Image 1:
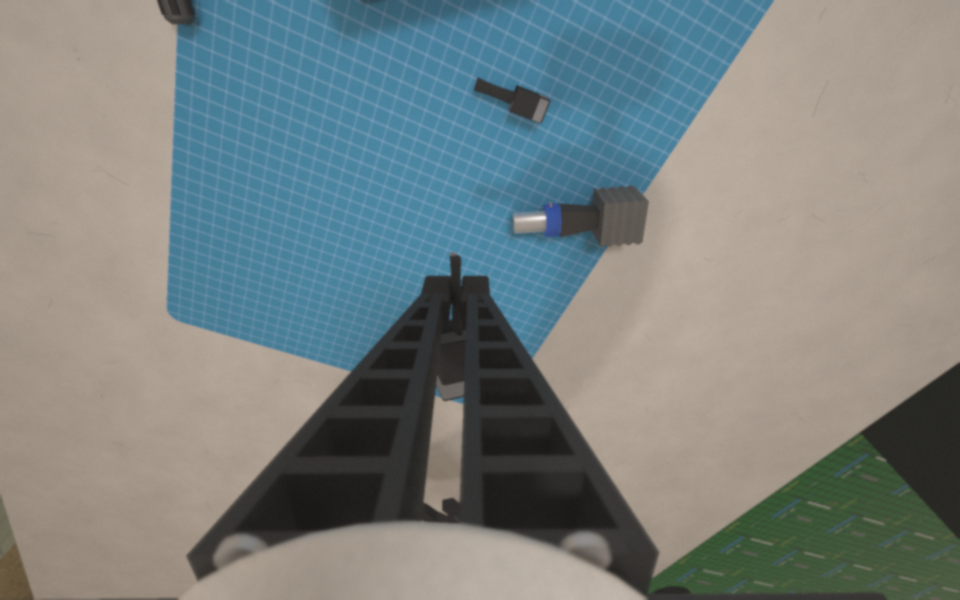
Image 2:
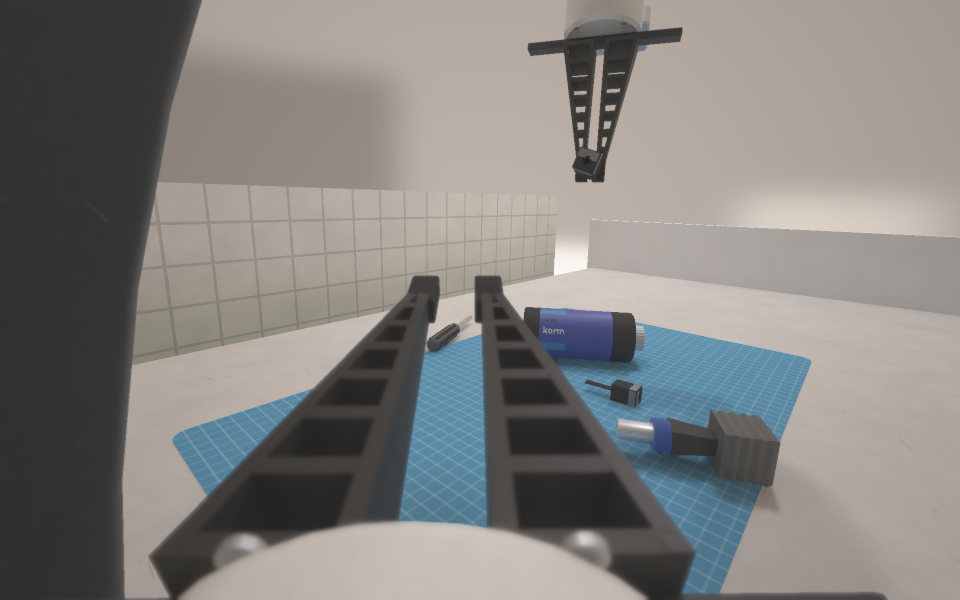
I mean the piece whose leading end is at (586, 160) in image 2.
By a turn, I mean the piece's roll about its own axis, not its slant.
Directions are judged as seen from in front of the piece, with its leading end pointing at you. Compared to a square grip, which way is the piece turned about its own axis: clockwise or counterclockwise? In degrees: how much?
clockwise, 19°

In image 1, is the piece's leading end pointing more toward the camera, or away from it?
away

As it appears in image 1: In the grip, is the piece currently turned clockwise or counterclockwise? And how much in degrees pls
counterclockwise, 19°
